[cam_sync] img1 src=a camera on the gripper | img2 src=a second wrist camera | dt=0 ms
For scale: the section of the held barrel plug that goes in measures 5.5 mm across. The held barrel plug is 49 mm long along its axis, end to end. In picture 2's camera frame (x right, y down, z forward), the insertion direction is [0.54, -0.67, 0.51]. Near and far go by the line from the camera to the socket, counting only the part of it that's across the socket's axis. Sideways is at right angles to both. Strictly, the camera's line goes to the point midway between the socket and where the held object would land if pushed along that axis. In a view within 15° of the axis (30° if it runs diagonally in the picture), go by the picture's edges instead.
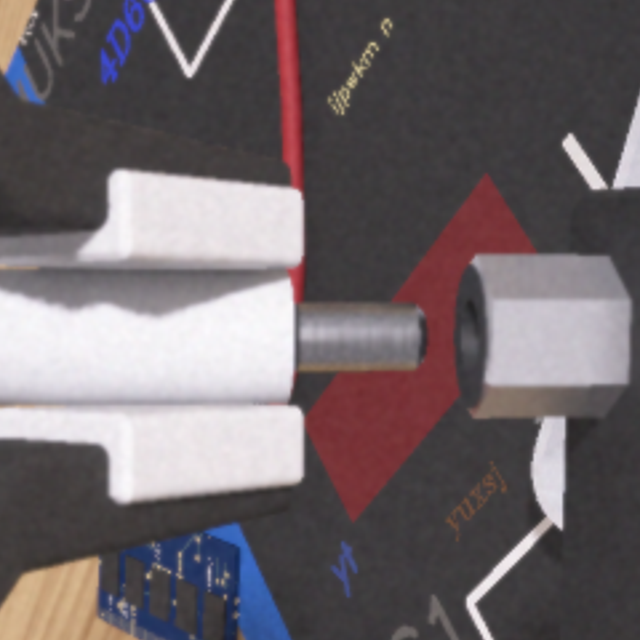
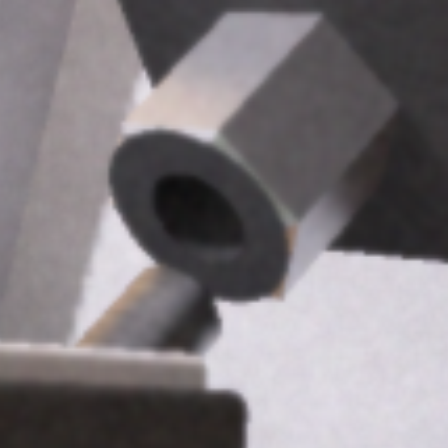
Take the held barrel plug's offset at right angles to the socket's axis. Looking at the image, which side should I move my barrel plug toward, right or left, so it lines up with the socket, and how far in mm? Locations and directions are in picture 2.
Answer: Left, 2 mm
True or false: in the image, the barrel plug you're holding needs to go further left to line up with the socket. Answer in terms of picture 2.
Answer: True
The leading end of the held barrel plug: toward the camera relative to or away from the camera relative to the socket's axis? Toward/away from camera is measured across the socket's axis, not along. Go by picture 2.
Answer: away
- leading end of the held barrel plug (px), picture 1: (422, 336)
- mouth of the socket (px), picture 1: (470, 336)
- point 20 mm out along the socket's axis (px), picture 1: (215, 337)
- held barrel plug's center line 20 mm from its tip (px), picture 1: (171, 337)
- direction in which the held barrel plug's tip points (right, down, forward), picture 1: [0.99, 0.00, 0.13]
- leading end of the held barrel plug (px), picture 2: (186, 297)
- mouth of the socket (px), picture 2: (198, 217)
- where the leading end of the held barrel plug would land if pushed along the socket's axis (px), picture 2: (218, 261)
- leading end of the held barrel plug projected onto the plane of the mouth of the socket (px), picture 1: (462, 336)
